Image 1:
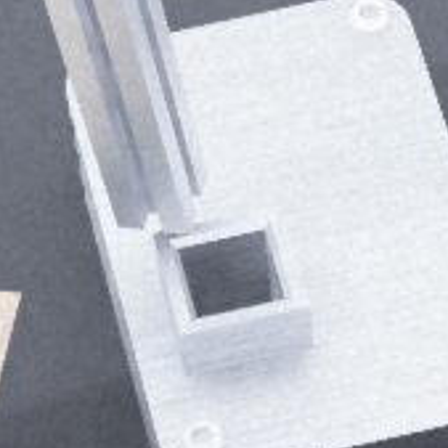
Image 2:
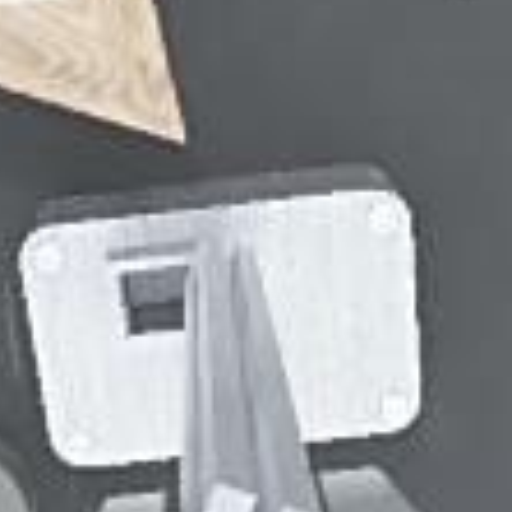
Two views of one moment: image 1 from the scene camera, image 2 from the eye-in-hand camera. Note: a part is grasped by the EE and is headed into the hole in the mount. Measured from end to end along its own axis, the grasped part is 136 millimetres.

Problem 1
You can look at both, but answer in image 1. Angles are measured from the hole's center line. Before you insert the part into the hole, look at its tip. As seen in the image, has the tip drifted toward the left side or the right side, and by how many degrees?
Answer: The right side, 5 degrees
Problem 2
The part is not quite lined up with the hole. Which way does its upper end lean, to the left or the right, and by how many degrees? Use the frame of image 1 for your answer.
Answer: To the left, 5°
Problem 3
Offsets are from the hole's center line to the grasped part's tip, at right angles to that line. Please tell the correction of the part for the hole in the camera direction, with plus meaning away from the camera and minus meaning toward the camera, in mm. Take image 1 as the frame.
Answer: -12 mm
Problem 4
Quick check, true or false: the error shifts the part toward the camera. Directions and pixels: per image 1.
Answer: False
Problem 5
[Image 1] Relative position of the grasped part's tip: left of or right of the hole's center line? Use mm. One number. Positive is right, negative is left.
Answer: -8
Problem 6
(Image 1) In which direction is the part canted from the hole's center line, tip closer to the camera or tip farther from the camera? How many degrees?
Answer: 1° farther
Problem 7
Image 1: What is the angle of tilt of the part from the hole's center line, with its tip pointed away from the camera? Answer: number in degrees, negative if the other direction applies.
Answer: 1
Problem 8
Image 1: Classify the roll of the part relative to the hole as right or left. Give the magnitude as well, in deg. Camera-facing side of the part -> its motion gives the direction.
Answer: 27° left
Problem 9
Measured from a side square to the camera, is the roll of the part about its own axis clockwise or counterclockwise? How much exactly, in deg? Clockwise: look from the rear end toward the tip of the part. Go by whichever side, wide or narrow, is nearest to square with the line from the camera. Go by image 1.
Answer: 28° clockwise
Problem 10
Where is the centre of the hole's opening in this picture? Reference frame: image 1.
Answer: (230, 269)
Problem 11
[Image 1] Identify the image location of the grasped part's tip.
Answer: (162, 200)
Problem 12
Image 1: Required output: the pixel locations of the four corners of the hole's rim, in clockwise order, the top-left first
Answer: (176, 244), (264, 224), (284, 294), (196, 314)
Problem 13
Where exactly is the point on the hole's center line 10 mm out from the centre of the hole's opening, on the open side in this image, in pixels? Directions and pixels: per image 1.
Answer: (224, 221)
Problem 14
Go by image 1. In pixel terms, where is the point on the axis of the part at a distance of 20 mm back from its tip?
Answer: (134, 105)
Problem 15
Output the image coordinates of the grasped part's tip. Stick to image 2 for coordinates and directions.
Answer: (219, 265)
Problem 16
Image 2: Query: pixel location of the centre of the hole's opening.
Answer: (157, 303)
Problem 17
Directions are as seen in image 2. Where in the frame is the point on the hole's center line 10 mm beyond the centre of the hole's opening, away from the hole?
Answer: (156, 320)
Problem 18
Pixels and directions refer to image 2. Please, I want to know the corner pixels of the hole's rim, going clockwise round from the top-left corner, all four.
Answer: (121, 276), (185, 268), (192, 330), (130, 337)
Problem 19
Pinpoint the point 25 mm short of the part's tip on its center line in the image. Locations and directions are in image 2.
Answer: (222, 293)
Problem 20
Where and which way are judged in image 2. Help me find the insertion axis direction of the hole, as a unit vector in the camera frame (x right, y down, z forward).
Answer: [-0.06, -0.40, 0.92]
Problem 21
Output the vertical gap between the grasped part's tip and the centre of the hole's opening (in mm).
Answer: 1
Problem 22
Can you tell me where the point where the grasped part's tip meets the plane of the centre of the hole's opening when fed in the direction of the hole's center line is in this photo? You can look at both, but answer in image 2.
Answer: (219, 263)
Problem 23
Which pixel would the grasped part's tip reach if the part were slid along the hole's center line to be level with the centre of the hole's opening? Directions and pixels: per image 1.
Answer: (163, 207)
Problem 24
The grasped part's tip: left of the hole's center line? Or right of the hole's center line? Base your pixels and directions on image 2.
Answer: right
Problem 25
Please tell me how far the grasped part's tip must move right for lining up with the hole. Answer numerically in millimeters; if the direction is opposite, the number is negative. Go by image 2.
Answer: -12
